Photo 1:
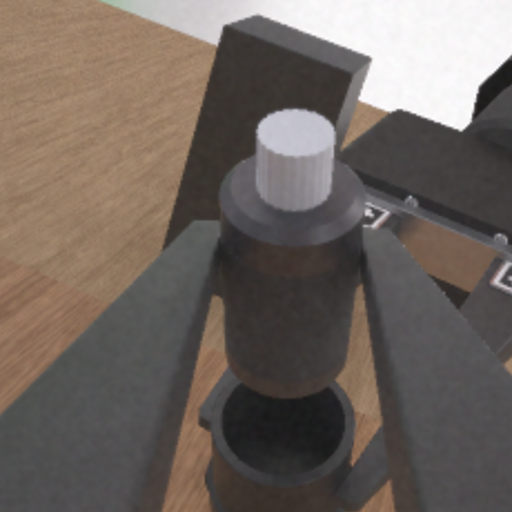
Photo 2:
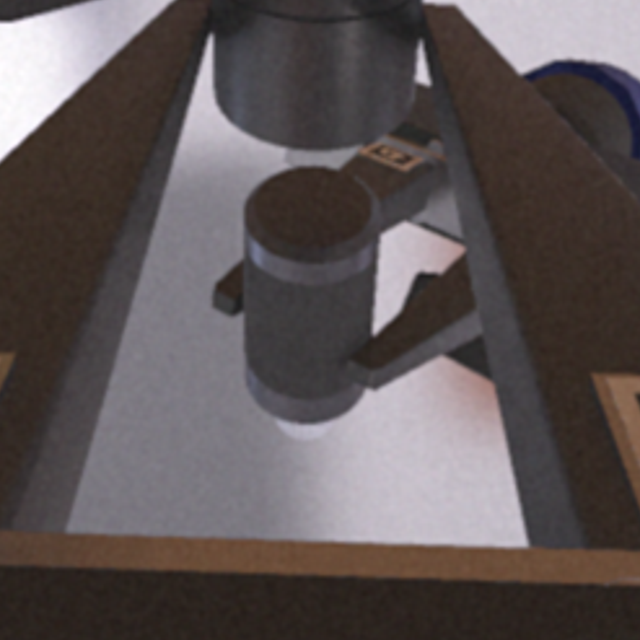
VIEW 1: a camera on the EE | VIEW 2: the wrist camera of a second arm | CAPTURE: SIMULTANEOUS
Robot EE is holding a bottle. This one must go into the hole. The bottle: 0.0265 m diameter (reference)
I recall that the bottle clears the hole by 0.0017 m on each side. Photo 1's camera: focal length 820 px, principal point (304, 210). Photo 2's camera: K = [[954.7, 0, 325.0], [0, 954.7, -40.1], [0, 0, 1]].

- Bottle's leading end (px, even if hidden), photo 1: (286, 352)
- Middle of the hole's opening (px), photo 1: (283, 419)
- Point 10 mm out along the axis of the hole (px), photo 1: (284, 394)
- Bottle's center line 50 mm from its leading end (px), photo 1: (294, 176)
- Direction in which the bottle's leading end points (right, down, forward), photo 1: [-0.04, 0.74, 0.67]
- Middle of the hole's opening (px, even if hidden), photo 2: (314, 88)
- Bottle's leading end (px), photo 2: (313, 204)
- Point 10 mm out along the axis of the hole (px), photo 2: (312, 133)
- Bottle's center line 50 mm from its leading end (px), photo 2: (306, 382)
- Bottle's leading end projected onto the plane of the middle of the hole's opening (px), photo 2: (317, 84)
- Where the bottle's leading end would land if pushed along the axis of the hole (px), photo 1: (283, 423)

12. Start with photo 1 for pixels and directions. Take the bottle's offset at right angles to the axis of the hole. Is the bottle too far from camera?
No

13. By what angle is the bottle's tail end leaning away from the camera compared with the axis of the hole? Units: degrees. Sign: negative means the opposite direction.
-0.1

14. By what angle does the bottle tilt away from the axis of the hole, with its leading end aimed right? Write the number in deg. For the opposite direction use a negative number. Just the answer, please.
0.0
